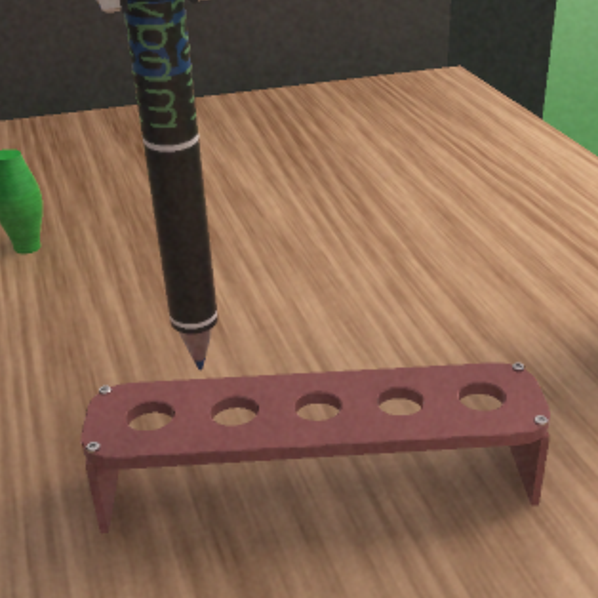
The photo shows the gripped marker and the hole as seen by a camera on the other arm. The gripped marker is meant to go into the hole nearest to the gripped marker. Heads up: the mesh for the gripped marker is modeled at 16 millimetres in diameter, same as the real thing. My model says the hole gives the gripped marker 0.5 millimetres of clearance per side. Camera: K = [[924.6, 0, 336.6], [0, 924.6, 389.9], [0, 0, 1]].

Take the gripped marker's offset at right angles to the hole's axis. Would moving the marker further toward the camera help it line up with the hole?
Yes
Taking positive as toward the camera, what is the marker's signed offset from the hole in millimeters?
-2.3 mm
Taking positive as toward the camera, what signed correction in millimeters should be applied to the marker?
+2.3 mm
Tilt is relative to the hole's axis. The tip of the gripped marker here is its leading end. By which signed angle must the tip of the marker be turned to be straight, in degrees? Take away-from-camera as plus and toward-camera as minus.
-6°
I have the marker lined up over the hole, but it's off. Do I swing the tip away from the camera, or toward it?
Toward the camera.
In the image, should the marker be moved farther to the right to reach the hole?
Yes
